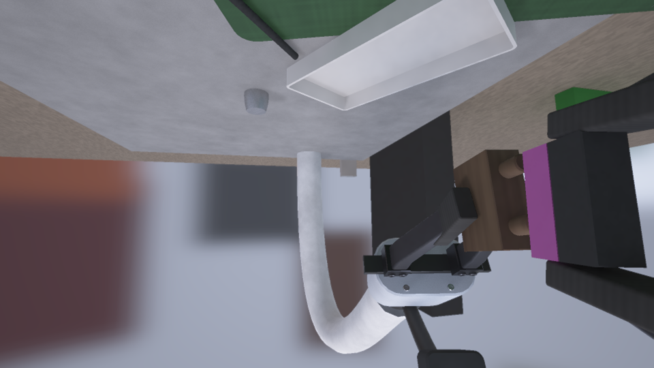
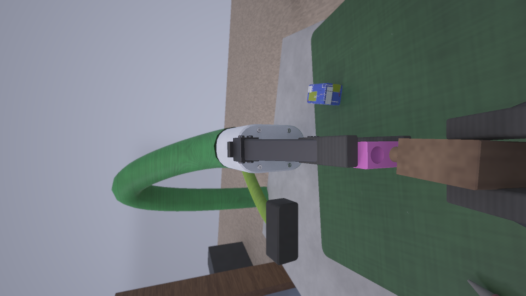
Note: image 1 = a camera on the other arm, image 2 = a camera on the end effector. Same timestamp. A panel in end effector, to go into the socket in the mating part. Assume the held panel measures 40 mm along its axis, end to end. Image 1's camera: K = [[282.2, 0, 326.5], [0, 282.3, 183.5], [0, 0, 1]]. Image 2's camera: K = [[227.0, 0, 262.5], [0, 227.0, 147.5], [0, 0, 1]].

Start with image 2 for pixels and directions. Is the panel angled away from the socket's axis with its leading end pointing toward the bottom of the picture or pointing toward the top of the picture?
Up

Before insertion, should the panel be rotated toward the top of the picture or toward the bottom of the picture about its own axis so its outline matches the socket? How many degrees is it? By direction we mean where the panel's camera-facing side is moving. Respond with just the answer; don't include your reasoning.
2° down

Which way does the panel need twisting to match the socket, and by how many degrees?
Counterclockwise, 2°

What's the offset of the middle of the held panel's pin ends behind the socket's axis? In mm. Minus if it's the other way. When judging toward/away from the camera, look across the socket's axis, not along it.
+5.0

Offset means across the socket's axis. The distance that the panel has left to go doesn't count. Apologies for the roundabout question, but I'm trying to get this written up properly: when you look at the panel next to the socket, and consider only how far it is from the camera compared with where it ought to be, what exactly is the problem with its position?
It's too far from the camera

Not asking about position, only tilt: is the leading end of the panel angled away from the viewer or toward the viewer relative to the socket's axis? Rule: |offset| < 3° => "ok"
Away

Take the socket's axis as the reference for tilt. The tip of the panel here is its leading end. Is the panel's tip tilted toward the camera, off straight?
No.
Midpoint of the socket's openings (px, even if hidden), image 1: (544, 203)
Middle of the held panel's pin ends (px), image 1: (530, 191)
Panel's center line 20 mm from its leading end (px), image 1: (496, 201)
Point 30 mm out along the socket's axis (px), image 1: (494, 208)
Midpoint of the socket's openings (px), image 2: (395, 154)
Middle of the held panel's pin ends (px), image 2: (414, 154)
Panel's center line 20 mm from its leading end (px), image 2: (458, 158)
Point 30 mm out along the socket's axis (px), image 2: (464, 157)
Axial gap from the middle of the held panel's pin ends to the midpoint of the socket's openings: 6.5 mm
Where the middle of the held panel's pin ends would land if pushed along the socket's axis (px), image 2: (402, 154)
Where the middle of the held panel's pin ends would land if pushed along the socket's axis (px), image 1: (543, 189)
